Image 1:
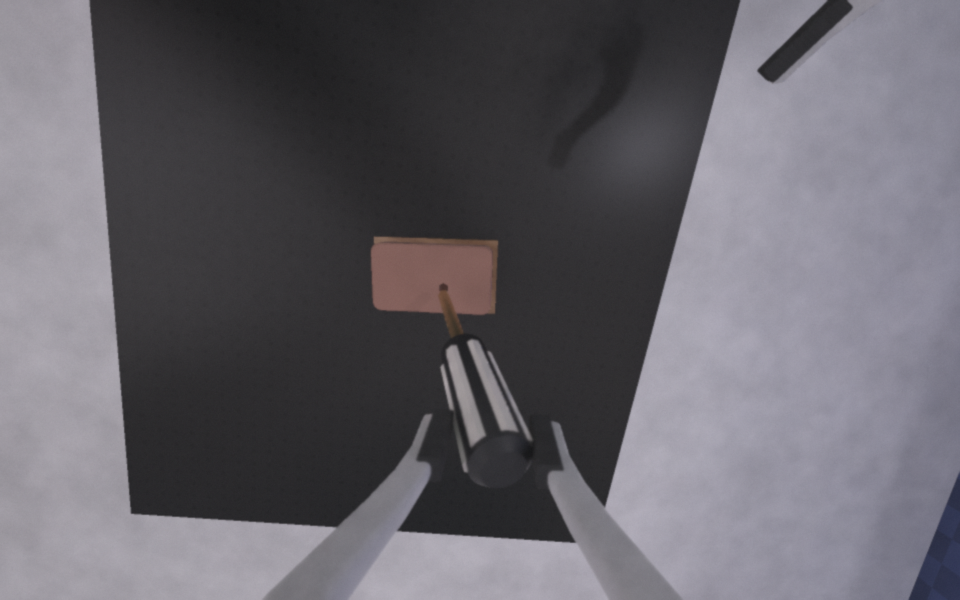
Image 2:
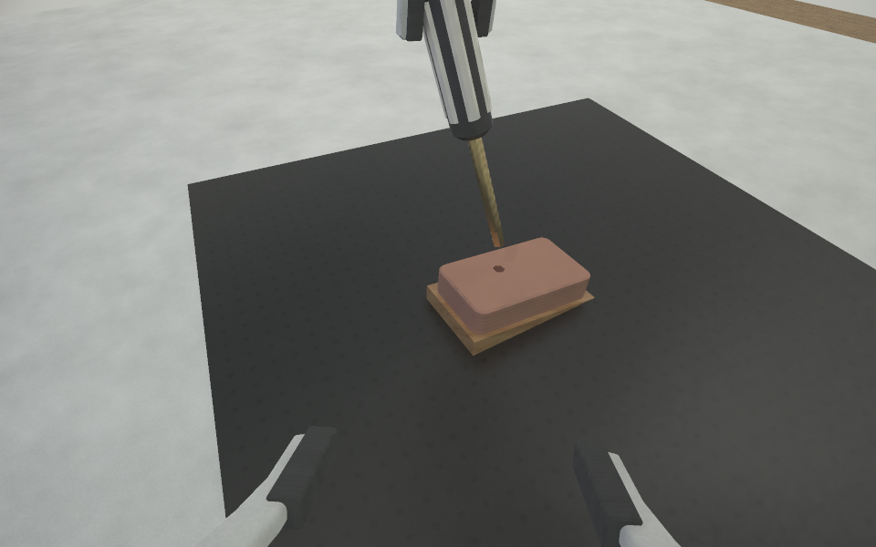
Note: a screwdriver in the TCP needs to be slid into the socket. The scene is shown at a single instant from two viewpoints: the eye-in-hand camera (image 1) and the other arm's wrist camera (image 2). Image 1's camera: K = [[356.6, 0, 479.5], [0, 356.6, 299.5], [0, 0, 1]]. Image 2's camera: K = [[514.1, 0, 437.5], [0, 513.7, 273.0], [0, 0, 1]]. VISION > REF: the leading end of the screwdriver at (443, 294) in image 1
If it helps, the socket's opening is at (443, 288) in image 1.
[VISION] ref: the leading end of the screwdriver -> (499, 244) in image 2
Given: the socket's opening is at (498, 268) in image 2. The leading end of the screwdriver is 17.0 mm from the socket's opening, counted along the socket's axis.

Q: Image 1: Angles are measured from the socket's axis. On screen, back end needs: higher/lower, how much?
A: Higher, 11°
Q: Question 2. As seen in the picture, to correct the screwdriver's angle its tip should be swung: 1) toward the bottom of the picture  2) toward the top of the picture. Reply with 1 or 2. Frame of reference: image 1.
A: 1
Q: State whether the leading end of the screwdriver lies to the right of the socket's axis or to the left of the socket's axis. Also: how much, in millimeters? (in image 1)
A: Right, 3 mm
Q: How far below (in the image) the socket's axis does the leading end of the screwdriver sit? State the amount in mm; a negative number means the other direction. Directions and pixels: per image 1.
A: +1
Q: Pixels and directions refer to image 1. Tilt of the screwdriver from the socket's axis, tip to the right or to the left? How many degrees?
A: Left, 16 degrees
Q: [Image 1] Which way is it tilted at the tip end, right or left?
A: left
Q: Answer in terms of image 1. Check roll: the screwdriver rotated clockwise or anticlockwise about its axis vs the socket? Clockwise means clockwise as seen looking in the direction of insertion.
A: Clockwise
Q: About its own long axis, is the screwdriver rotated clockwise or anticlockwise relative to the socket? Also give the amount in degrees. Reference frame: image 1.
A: Clockwise, 24 degrees
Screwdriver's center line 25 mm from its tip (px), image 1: (449, 312)
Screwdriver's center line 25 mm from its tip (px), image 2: (489, 204)
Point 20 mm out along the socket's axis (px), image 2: (504, 238)
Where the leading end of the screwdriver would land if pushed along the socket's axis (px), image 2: (494, 269)
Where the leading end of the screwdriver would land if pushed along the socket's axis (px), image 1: (447, 289)
